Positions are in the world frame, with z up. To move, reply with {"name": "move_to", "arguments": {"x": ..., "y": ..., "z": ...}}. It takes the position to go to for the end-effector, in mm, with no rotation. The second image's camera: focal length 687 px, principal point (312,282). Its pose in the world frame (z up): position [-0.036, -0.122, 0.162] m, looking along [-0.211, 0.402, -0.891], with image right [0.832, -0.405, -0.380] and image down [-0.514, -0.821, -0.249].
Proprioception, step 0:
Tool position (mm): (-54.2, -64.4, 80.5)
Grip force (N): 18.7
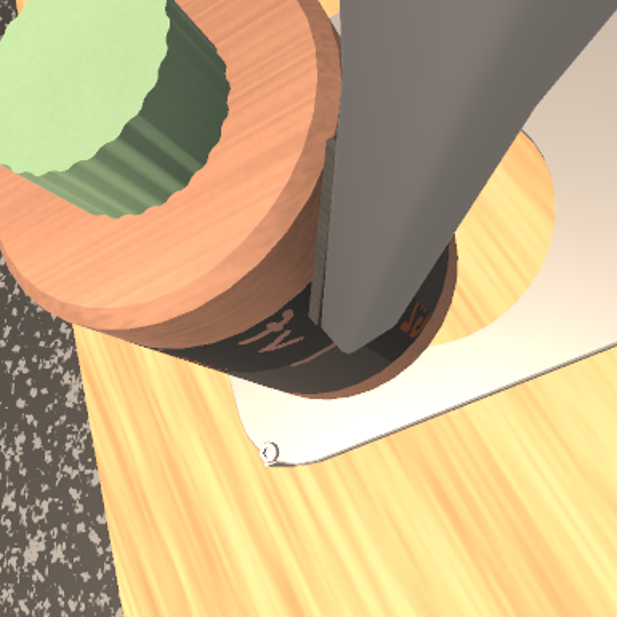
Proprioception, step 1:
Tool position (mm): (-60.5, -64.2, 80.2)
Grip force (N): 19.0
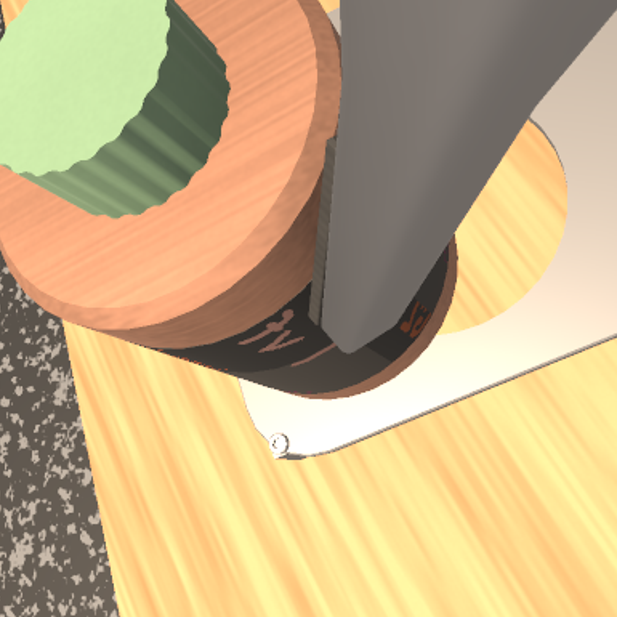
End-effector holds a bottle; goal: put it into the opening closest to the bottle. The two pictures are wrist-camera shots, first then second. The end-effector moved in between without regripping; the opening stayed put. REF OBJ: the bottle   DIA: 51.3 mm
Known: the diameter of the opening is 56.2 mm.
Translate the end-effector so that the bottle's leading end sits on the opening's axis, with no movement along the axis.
{"name": "move_to", "arguments": {"x": -37.6, "y": -57.2, "z": 80.2}}

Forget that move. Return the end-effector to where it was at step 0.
{"name": "move_to", "arguments": {"x": -54.2, "y": -64.4, "z": 80.5}}
